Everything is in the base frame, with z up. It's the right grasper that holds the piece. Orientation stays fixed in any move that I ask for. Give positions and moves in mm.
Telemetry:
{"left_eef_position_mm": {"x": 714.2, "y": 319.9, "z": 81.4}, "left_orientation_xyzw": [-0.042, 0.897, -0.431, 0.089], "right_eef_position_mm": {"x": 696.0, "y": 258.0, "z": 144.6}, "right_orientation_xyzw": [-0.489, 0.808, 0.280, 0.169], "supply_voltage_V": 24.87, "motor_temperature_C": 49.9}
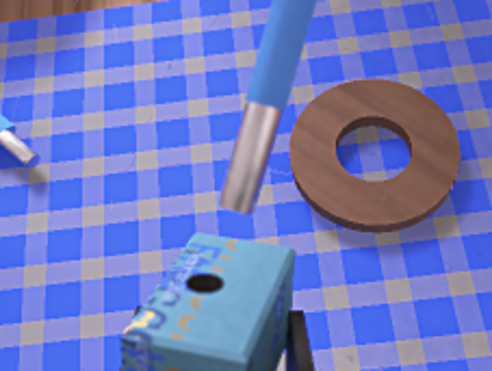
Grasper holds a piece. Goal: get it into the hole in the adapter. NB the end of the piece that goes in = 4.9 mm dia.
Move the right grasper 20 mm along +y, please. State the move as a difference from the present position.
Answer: {"x": 0.0, "y": 20.0, "z": 0.0}
